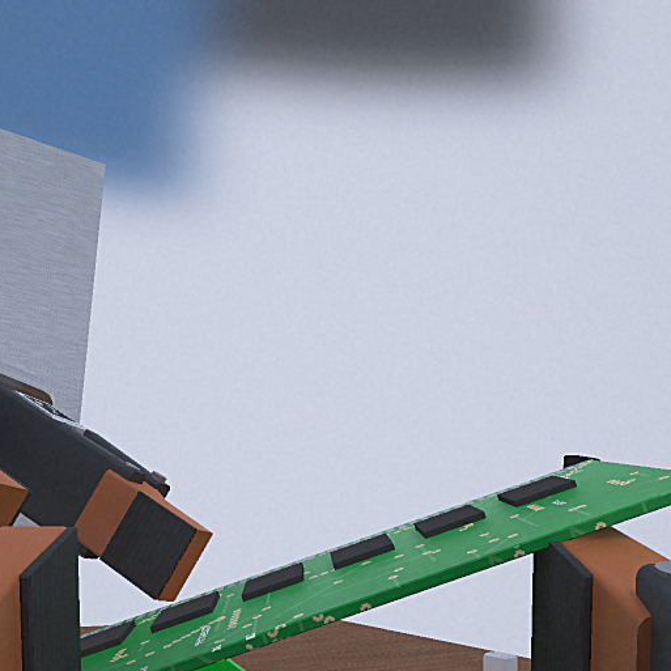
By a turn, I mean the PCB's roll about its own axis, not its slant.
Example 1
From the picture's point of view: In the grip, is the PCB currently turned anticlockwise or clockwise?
Anticlockwise
